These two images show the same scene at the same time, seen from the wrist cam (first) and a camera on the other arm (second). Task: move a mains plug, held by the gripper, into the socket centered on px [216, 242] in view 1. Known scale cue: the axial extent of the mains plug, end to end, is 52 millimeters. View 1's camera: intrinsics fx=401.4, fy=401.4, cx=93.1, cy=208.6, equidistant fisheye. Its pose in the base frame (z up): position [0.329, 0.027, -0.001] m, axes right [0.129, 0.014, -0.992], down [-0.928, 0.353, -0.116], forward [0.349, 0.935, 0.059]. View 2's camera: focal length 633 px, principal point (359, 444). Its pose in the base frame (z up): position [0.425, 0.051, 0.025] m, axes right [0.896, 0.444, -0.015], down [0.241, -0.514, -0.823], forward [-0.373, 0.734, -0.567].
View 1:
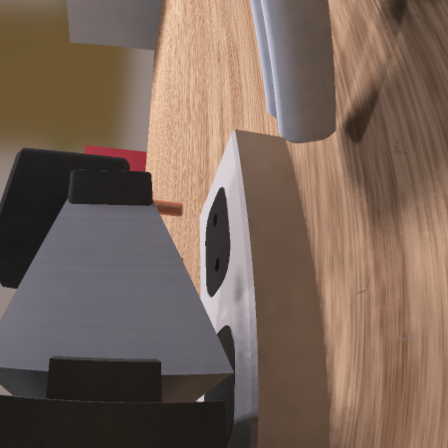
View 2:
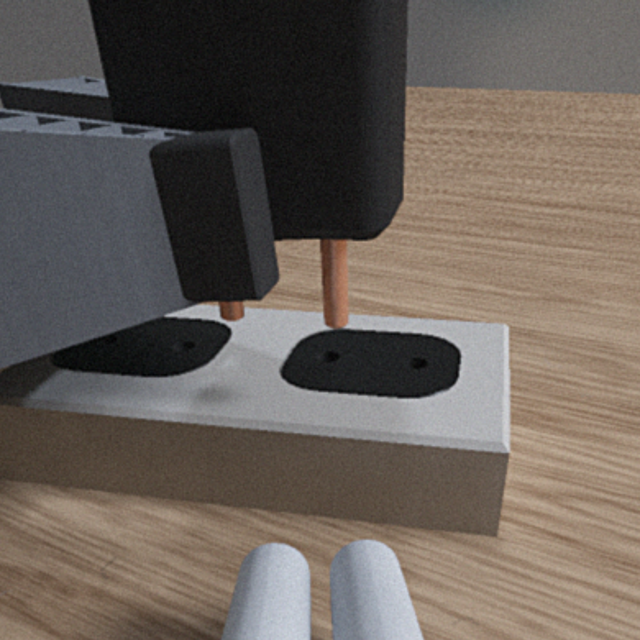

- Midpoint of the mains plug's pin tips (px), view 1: (182, 235)
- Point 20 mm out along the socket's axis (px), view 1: (161, 236)
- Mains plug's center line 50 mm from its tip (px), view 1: (15, 216)
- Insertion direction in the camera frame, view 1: [0.99, 0.12, -0.06]
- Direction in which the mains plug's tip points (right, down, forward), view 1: [0.99, 0.12, -0.06]
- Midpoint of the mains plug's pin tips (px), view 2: (284, 321)
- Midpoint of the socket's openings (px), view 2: (371, 360)
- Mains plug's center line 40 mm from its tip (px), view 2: (260, 56)
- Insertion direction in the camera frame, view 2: [0.01, 0.82, 0.57]
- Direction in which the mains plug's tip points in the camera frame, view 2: [0.01, 0.82, 0.57]
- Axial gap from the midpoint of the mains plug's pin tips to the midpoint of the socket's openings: 16.6 mm
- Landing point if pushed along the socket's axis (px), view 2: (291, 402)
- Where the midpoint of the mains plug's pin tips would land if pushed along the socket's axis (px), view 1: (235, 241)
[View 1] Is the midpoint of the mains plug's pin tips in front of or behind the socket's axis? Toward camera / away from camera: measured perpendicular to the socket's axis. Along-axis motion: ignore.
In front
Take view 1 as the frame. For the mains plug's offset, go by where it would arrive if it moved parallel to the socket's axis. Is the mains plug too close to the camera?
Yes.
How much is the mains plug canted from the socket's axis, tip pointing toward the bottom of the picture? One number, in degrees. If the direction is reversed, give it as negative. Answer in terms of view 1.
0
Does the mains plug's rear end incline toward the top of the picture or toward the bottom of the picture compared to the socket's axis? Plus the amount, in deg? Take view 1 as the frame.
0°
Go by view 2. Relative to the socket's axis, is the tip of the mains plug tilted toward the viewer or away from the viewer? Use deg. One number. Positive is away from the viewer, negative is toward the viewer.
0
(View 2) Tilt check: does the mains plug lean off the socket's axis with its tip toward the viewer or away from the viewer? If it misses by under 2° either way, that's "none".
none
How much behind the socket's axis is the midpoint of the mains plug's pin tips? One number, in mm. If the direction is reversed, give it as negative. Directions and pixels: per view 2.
-16.3
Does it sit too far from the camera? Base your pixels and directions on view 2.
No.
